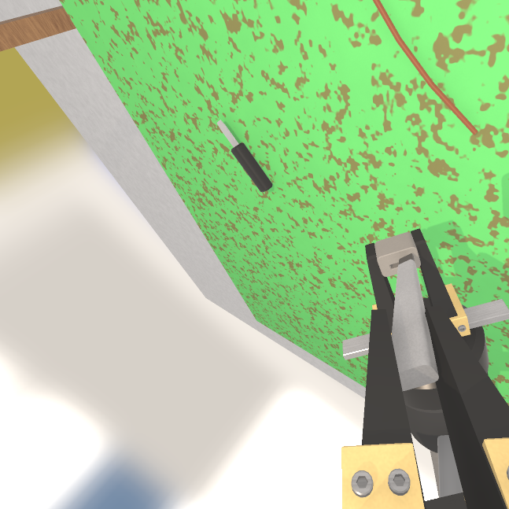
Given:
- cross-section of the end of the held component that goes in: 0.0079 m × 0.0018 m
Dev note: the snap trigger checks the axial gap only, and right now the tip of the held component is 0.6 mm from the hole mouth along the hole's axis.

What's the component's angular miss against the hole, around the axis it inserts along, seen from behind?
15 degrees counterclockwise
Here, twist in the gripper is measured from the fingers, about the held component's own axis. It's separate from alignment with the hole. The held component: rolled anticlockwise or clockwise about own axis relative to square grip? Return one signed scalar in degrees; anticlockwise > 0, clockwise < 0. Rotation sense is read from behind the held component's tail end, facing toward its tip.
31
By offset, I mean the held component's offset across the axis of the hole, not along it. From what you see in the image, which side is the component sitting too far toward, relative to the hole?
The right
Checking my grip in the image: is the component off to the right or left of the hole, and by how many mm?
Right, 5.0 mm
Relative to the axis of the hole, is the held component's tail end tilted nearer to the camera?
yes
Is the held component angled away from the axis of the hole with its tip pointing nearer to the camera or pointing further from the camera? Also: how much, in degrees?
further, 5°
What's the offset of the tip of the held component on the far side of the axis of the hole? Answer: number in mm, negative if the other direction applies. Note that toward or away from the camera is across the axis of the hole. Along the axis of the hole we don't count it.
-4.3
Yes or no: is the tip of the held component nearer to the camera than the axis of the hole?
yes
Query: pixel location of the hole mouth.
(398, 265)
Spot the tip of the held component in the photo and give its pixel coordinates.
(406, 257)
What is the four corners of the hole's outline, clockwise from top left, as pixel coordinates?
(390, 265), (406, 260), (407, 264), (391, 269)
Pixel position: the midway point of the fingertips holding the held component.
(404, 320)
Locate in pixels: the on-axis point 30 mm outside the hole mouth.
(408, 302)
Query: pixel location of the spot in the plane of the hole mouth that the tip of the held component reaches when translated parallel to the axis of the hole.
(406, 256)
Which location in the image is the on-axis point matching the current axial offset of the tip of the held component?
(399, 265)
